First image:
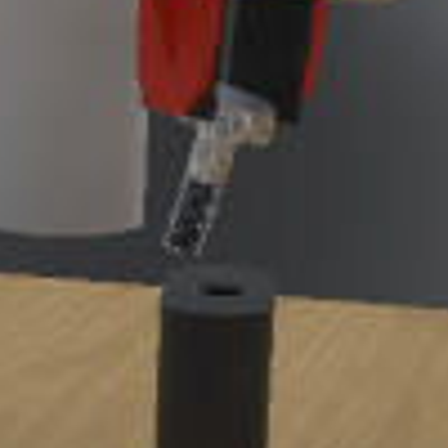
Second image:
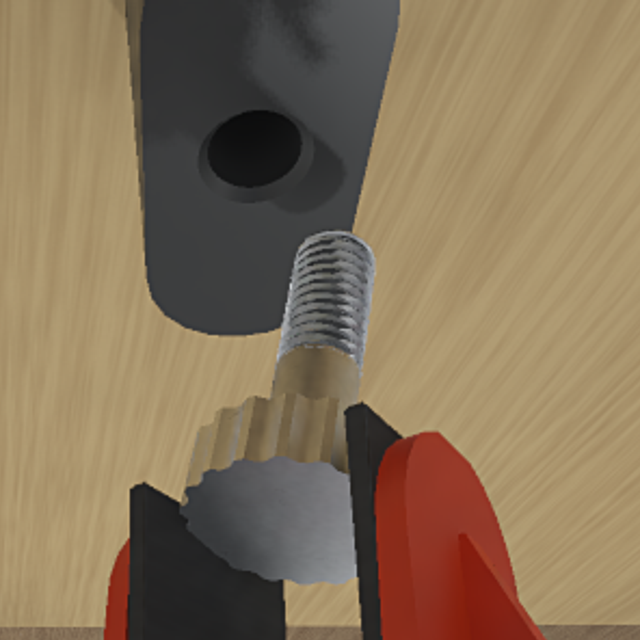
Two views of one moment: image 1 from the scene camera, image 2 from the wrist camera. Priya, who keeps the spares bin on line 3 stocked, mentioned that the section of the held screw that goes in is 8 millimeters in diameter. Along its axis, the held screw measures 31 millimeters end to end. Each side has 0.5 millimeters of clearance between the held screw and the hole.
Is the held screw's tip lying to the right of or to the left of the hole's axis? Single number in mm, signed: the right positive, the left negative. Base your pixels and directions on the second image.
5.9
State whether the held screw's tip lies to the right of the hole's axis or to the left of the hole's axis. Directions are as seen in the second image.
right
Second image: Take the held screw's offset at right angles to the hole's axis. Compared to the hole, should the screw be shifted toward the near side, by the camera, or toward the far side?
Toward the near side, 8.4 mm.
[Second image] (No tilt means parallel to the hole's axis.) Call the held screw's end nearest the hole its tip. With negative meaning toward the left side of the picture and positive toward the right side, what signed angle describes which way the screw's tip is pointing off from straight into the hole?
+14°
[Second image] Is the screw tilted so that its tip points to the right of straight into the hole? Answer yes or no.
yes
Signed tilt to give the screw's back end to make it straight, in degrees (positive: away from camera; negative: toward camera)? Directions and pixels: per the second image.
+7°
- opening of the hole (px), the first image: (219, 290)
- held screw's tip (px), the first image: (182, 248)
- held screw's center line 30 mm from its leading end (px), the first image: (228, 103)
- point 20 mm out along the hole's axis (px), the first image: (224, 186)
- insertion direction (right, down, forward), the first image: [-0.05, 0.97, 0.23]
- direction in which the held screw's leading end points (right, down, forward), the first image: [-0.30, 0.91, 0.29]
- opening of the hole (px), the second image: (255, 158)
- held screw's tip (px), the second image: (335, 259)
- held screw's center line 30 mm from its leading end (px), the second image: (295, 514)
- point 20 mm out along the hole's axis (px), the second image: (280, 329)
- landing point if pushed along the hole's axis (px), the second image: (327, 209)
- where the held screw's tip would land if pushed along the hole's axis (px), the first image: (180, 281)
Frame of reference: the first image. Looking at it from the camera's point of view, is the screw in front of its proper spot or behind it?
behind
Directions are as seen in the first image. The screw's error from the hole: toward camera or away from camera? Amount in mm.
Away from camera, 7.0 mm.
